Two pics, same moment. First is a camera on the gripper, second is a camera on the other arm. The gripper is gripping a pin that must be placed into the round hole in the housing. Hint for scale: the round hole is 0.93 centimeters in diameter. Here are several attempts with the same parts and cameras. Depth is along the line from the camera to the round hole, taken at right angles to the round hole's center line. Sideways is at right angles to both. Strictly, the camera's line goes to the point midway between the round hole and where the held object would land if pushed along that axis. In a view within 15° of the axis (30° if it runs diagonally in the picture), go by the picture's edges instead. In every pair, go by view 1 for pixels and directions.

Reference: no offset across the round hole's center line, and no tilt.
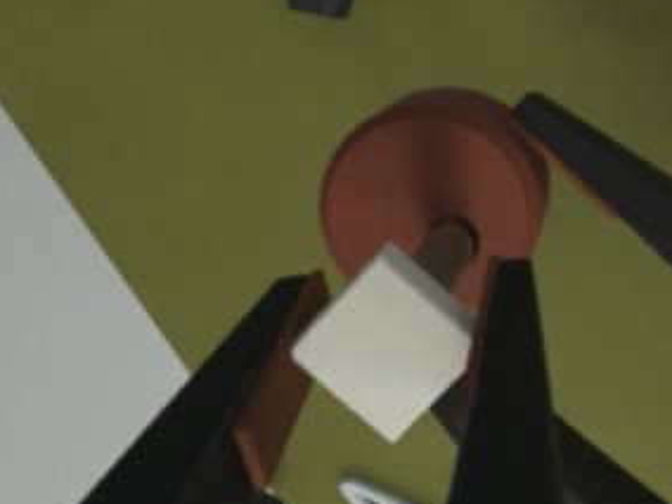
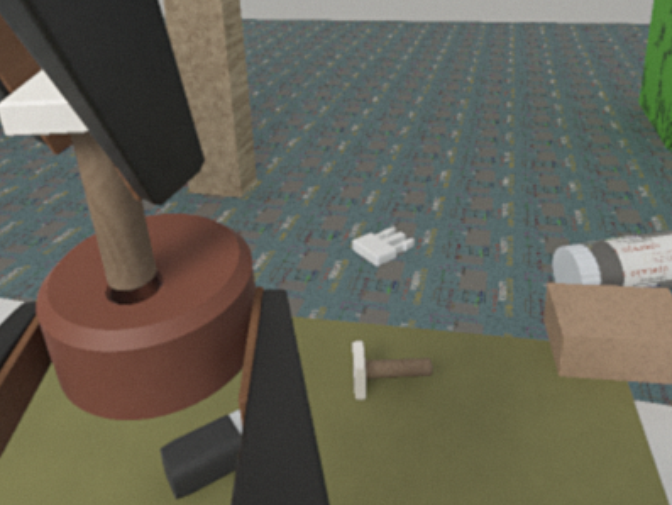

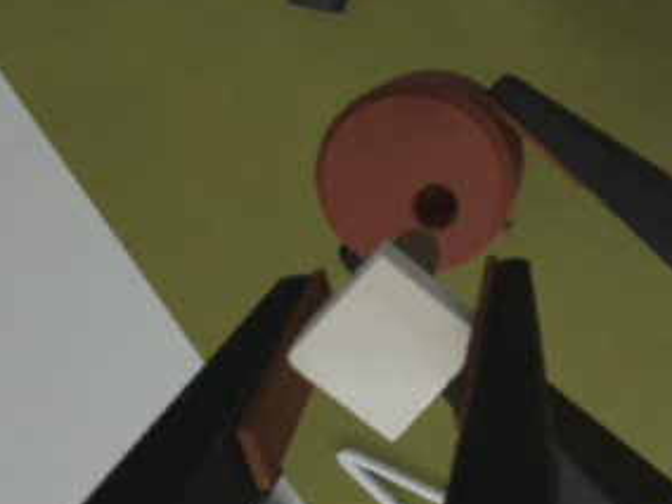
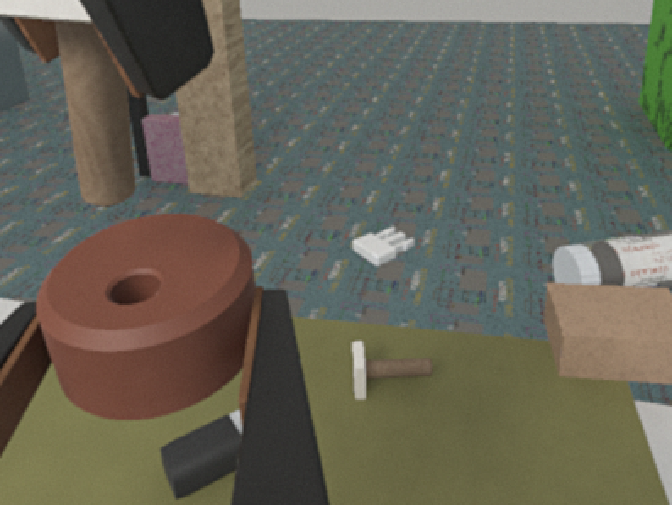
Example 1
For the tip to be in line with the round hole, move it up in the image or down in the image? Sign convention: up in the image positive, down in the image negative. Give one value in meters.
0.001
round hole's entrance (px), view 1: (434, 206)
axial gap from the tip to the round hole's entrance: 0.022 m

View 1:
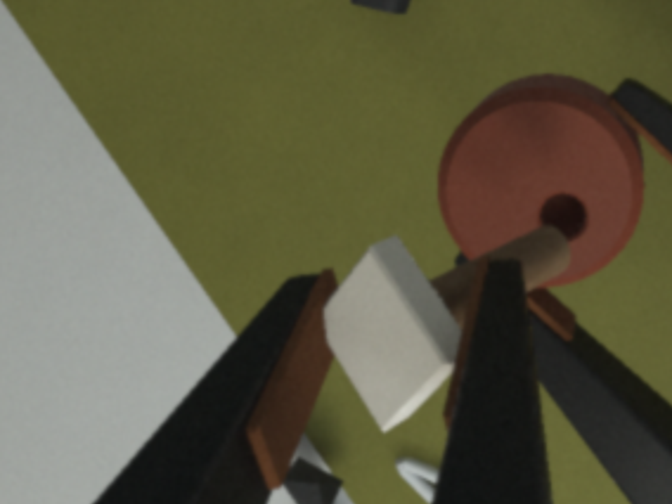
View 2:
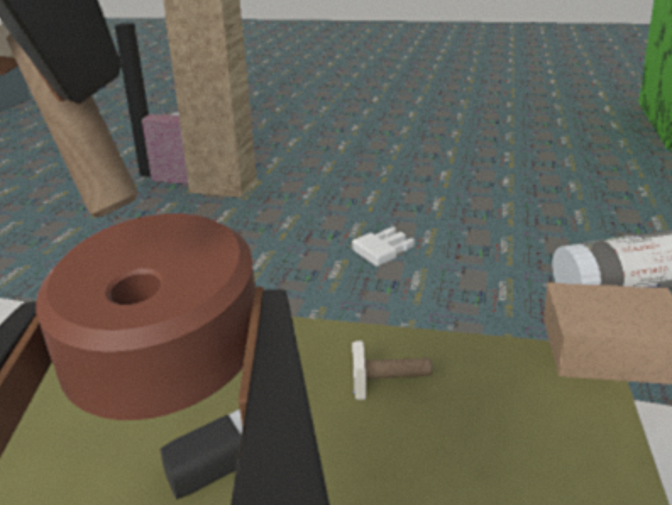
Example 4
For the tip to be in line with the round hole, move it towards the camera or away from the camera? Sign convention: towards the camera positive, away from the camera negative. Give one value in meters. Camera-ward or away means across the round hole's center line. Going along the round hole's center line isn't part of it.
0.000
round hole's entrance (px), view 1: (562, 216)
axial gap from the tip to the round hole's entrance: 0.017 m

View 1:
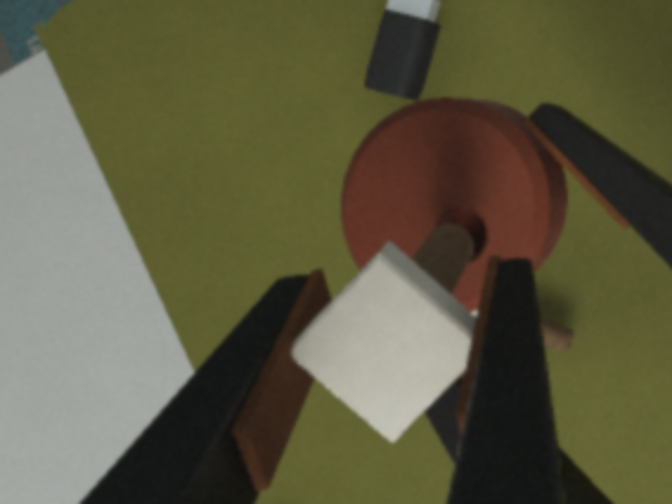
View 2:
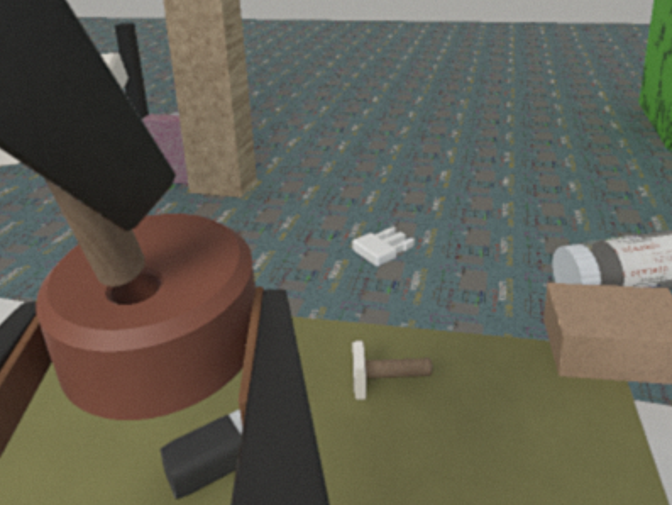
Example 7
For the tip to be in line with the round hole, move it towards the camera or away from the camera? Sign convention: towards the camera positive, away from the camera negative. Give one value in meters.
0.001
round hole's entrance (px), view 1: (461, 234)
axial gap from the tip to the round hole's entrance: 0.004 m
